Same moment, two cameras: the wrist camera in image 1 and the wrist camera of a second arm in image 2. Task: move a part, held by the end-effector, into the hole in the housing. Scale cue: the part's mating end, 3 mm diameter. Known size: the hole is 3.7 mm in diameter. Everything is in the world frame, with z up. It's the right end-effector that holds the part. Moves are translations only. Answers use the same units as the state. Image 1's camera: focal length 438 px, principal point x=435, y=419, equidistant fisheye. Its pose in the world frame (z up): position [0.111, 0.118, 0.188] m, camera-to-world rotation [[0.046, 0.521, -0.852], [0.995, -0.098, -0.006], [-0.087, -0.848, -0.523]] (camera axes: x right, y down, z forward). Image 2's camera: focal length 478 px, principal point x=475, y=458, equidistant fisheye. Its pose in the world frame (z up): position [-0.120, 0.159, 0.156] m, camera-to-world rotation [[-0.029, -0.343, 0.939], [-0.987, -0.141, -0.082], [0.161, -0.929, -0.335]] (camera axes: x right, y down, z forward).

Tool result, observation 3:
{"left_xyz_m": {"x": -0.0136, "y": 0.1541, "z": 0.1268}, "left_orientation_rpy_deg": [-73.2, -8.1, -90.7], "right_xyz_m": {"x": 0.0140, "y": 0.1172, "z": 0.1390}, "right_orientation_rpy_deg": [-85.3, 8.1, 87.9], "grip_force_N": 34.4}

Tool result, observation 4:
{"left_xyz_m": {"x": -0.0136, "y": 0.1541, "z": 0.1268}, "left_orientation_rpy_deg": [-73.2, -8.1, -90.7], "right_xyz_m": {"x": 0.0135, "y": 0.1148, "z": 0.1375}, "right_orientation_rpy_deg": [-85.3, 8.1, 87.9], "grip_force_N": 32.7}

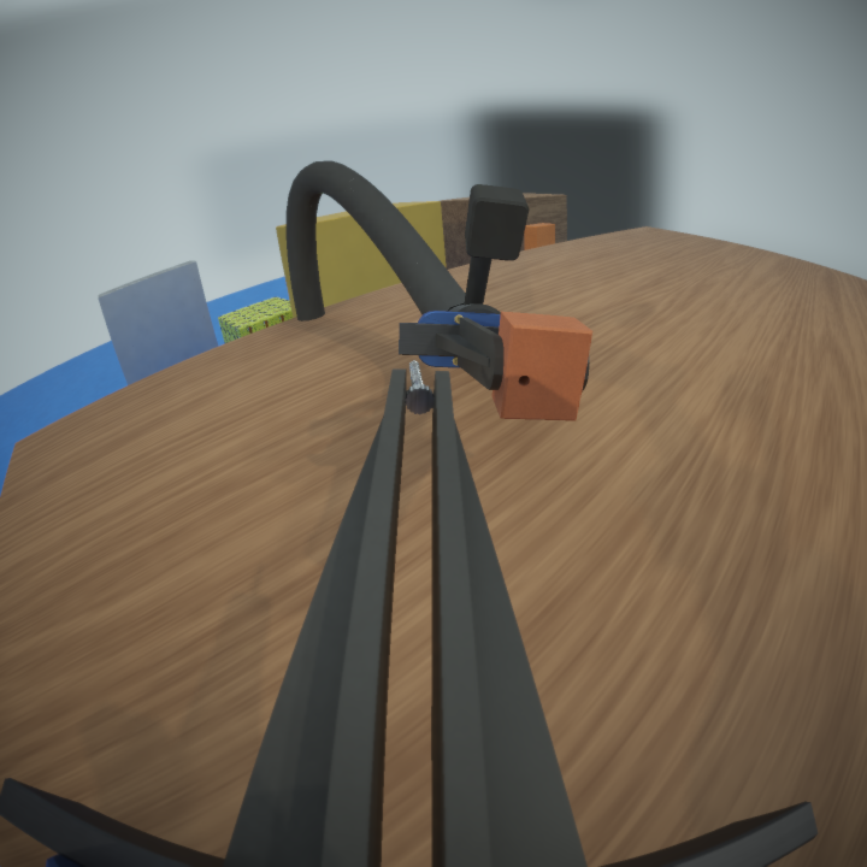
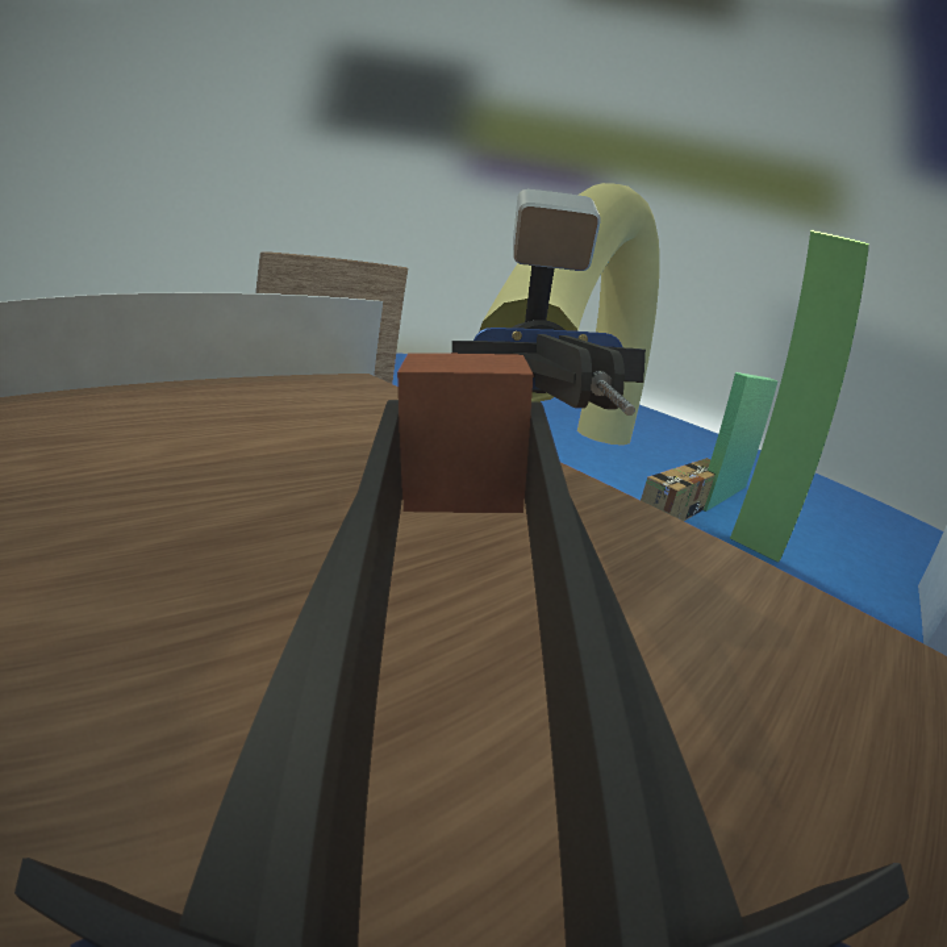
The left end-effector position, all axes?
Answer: {"x": -0.0136, "y": 0.1541, "z": 0.1268}
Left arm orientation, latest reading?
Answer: [-73.2, -8.1, -90.7]
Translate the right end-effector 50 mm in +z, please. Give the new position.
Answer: {"x": 0.0135, "y": 0.1148, "z": 0.1875}
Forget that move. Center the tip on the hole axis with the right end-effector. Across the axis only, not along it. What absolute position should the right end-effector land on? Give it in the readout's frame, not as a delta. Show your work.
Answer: Now at {"x": 0.0135, "y": 0.1148, "z": 0.1375}
Move by {"x": 0.0007, "y": 0.0335, "z": -0.0089}
x: 0.0135 + 0.0007 = 0.0142
y: 0.1148 + 0.0335 = 0.1483
z: 0.1375 - 0.0089 = 0.1286
So: {"x": 0.0142, "y": 0.1483, "z": 0.1286}
